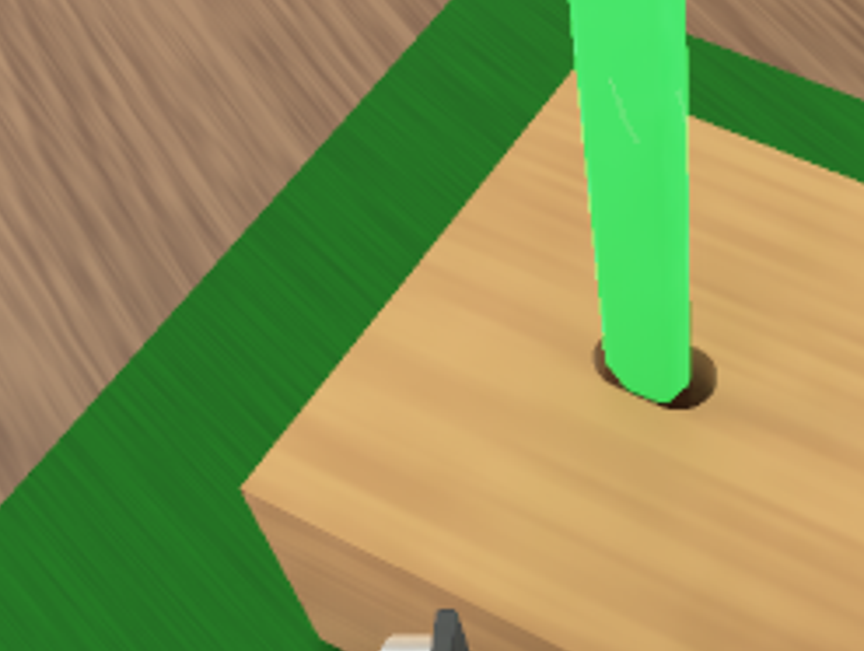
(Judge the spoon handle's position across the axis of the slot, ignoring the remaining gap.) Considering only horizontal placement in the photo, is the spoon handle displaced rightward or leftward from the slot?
It's displaced leftward.
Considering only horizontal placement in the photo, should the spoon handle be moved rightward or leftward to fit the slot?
It should be moved rightward.
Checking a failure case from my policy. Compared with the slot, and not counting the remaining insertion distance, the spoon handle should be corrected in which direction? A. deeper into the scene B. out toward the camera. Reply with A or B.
A
